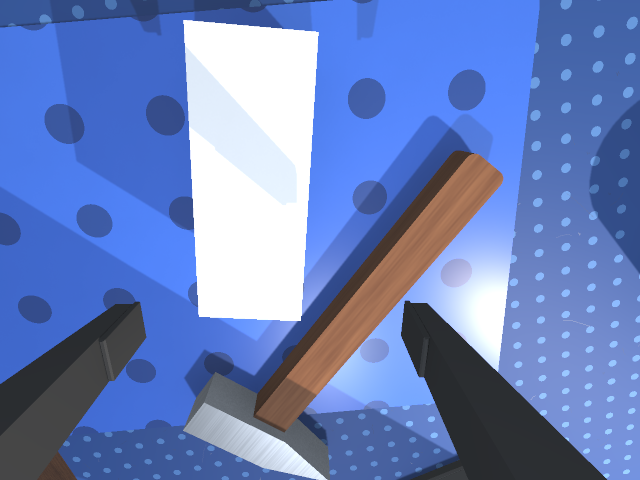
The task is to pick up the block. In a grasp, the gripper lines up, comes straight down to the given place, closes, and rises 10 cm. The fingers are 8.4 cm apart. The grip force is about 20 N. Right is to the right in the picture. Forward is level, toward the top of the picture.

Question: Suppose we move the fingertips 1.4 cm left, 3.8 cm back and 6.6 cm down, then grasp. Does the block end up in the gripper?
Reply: No.

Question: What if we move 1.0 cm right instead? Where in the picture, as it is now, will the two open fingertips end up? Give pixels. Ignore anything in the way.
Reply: (175, 318) and (432, 317)
